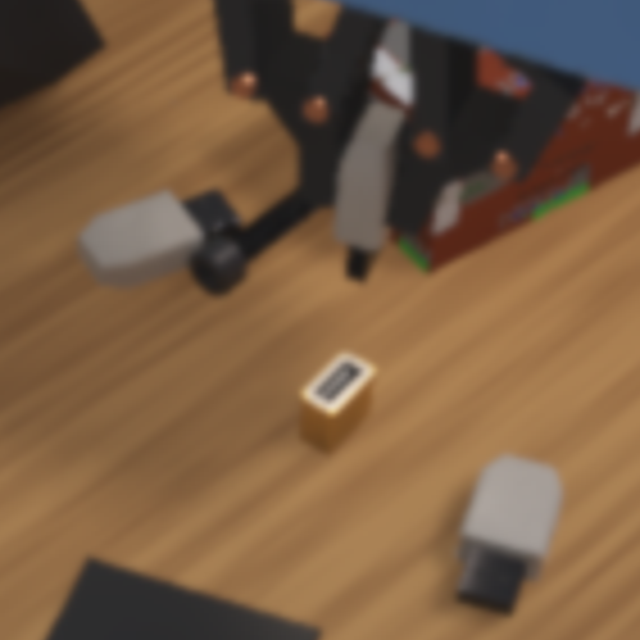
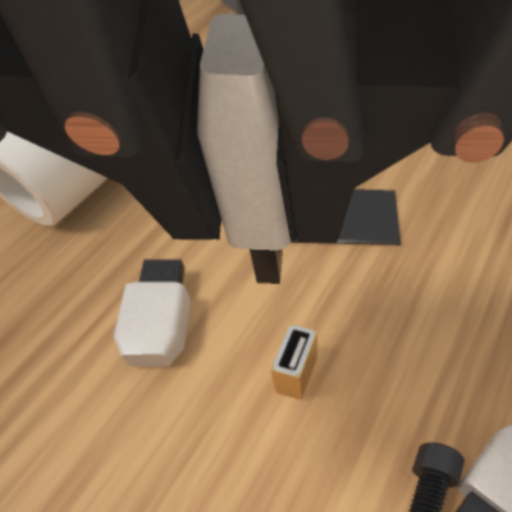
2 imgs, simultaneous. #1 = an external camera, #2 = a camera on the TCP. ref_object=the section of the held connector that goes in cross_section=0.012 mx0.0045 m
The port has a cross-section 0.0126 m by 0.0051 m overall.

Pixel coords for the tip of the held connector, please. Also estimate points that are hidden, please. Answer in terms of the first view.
[363, 263]

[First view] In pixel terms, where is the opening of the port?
[338, 382]

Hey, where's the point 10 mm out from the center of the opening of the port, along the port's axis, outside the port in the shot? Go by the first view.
[341, 350]

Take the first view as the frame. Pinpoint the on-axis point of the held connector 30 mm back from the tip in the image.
[376, 151]

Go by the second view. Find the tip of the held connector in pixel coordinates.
[270, 259]

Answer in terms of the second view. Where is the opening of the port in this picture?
[294, 349]

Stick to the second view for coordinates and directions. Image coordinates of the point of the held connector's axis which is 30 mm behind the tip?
[245, 101]

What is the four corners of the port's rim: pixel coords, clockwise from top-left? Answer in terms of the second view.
[293, 328], [310, 333], [295, 371], [277, 366]

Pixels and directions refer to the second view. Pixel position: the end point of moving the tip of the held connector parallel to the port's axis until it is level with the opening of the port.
[284, 353]

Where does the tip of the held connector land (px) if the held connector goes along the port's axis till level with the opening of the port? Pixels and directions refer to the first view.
[352, 381]

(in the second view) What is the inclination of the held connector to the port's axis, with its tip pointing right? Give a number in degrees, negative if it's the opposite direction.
0

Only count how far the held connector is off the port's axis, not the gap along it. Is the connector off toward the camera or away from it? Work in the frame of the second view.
toward

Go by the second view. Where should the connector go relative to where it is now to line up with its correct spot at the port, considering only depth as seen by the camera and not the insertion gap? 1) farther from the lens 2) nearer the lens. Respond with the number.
1

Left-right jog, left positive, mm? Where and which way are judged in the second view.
-2.8 mm

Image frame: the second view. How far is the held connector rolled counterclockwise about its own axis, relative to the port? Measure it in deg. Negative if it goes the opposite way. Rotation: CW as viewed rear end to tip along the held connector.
16
